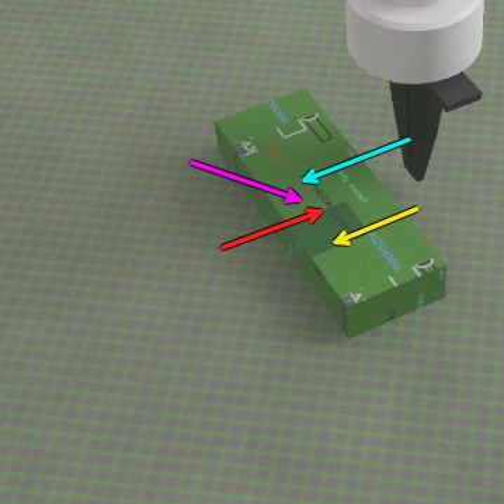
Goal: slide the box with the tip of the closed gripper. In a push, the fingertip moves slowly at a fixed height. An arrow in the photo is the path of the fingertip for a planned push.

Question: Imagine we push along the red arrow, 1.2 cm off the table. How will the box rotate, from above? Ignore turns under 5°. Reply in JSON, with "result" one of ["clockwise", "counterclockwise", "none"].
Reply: {"result": "none"}

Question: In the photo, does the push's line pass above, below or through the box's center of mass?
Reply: Through it

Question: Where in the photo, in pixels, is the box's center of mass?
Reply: (325, 205)

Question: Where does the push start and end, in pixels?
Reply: From (222, 247) to (319, 211)
